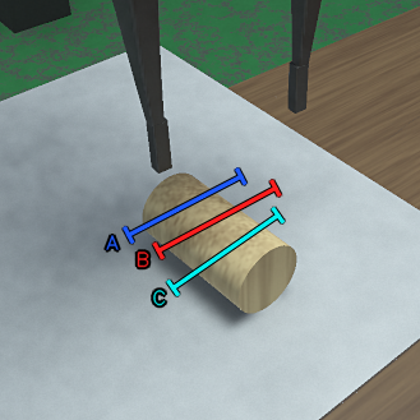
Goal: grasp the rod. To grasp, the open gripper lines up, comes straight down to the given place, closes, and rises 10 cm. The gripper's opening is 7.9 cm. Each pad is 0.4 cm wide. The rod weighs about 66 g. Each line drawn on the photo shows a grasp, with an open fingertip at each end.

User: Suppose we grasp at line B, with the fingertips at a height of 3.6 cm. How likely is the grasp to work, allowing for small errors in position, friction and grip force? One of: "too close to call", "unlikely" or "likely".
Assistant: unlikely
